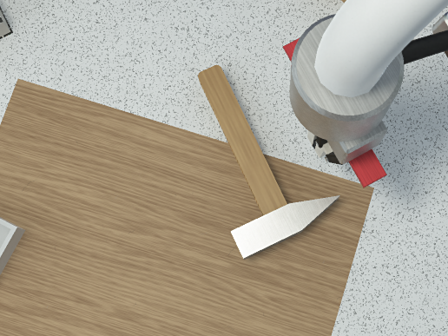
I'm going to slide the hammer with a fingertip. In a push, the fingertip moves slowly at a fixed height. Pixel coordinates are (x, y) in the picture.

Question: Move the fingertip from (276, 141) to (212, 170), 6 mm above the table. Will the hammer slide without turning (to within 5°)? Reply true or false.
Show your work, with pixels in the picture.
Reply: In the picture, it goes mostly left.
The center of mass is at (275, 218).
The push's line passes above the center of mass.
Pushing left, above the center of mass, turns it counterclockwise.
Answer: false
